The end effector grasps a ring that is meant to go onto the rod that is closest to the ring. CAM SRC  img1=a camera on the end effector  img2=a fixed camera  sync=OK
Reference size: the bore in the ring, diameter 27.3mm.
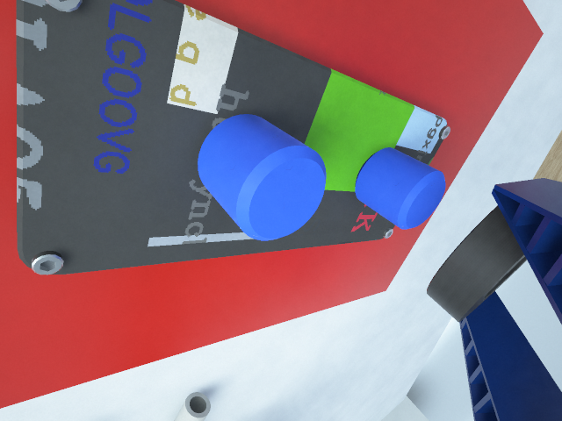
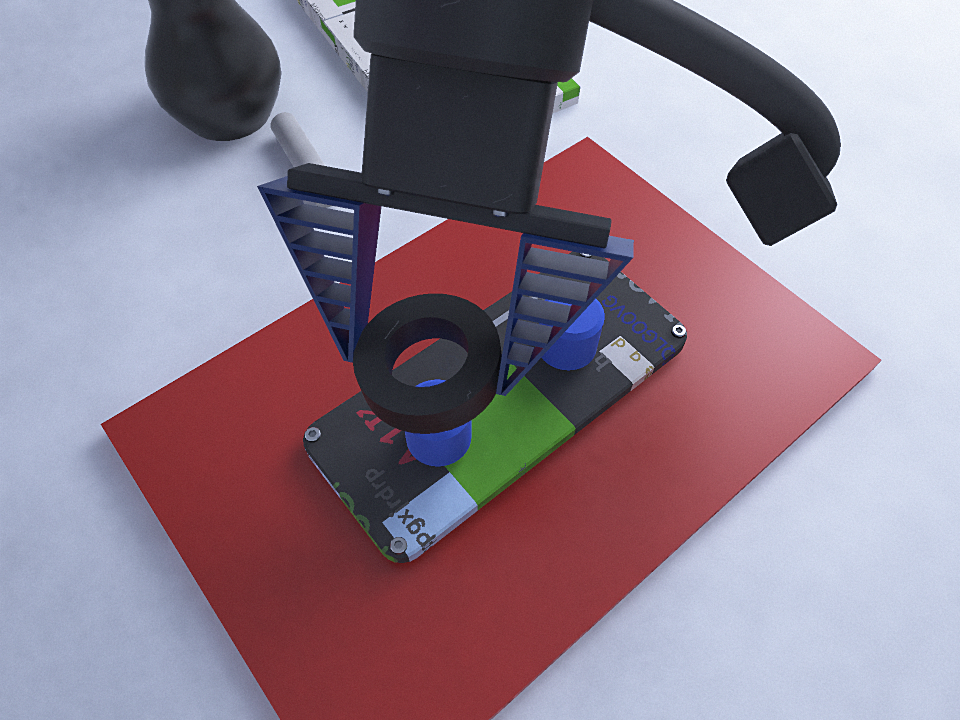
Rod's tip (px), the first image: (426, 204)
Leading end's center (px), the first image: (479, 241)
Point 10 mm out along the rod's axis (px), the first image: (450, 218)
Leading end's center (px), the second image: (432, 371)
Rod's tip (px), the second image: (436, 406)
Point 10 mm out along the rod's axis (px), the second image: (434, 392)
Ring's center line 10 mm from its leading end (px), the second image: (427, 354)
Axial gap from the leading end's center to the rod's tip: 0.0214 m
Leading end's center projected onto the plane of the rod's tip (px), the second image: (434, 402)
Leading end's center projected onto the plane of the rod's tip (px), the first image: (423, 207)
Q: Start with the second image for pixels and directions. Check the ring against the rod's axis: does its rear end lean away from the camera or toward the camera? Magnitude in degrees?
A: Away, 3°
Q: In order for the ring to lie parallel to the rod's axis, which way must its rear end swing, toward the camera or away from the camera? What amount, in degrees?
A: Toward, 3°
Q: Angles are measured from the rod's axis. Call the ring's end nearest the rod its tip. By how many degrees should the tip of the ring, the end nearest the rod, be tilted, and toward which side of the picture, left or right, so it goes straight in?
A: 6° to the left
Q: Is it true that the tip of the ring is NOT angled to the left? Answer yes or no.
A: yes
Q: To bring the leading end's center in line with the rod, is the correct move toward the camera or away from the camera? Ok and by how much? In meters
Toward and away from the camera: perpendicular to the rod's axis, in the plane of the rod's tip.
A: Toward, 0.0017 m
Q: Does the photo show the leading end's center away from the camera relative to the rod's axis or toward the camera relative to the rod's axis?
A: Away
